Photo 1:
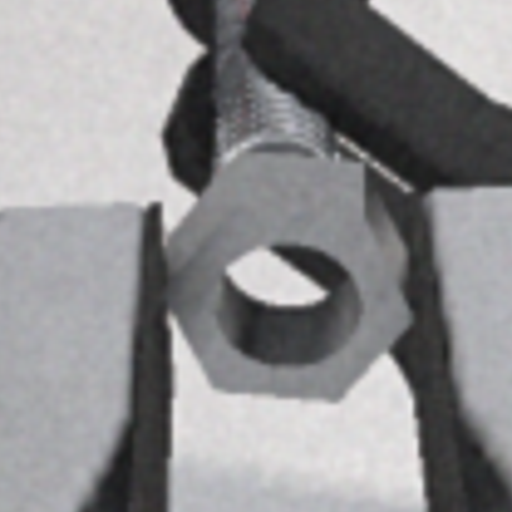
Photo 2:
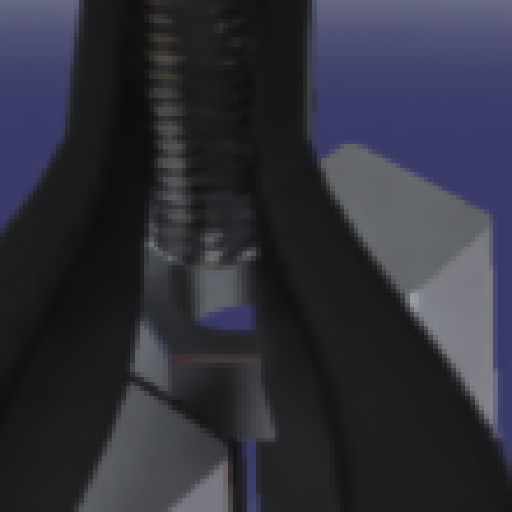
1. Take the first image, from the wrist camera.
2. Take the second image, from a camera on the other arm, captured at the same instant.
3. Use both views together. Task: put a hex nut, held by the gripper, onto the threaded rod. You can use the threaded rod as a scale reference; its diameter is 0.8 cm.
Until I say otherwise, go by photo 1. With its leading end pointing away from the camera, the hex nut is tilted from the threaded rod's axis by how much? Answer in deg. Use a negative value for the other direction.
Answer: 1
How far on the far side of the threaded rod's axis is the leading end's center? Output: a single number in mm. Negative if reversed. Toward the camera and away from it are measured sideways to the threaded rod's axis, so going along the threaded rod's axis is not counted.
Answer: 2.7
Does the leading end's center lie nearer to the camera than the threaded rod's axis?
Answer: No
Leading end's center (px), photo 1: (289, 246)
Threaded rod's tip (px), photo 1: (276, 191)
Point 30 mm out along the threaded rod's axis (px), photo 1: (287, 502)
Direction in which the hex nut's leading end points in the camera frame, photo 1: [0.01, -0.47, 0.88]
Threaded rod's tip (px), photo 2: (211, 227)
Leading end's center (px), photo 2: (239, 277)
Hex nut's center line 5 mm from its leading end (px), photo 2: (242, 336)
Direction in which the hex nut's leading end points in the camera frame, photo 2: [-0.01, -0.83, -0.56]
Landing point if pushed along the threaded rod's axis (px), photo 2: (238, 253)
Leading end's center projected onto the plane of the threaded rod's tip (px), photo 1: (288, 229)
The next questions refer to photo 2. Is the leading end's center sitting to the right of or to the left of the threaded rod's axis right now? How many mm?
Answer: Right, 1.6 mm
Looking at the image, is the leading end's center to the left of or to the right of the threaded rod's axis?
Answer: Right
